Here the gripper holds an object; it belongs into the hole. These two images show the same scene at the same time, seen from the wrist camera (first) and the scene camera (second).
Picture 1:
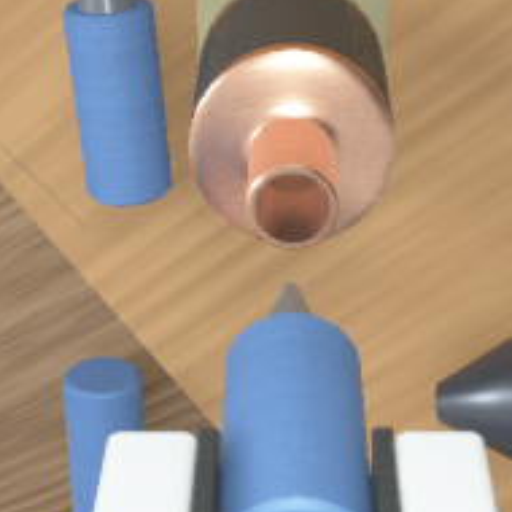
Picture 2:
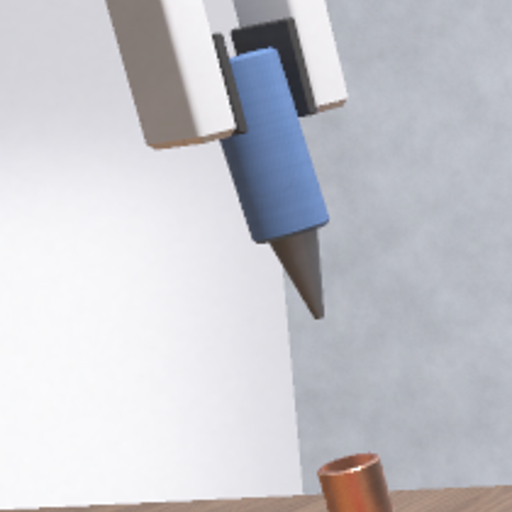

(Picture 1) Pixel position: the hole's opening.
(292, 208)

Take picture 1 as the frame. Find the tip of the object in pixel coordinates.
(290, 289)

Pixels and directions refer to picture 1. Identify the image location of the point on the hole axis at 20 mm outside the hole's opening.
(292, 264)

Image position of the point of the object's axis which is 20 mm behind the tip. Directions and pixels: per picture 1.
(292, 368)

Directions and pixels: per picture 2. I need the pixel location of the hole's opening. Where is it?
(347, 463)

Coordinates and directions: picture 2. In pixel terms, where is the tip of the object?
(319, 318)

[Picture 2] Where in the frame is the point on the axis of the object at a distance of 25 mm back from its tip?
(285, 211)

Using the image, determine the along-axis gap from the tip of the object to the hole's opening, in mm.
35

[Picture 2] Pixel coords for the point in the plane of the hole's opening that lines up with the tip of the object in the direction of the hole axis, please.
(359, 462)

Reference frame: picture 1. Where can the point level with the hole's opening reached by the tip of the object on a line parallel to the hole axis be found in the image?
(290, 186)

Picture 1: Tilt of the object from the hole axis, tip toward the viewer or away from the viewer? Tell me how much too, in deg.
3° toward

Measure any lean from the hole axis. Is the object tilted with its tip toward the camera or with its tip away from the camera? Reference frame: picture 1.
It's tilted 3° with its tip toward the camera.

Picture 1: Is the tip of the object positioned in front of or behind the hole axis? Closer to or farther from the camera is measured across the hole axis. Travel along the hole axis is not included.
in front

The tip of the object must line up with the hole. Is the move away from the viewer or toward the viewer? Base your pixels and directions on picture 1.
away

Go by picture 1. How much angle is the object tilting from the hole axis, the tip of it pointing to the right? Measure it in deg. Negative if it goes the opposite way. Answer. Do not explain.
-1
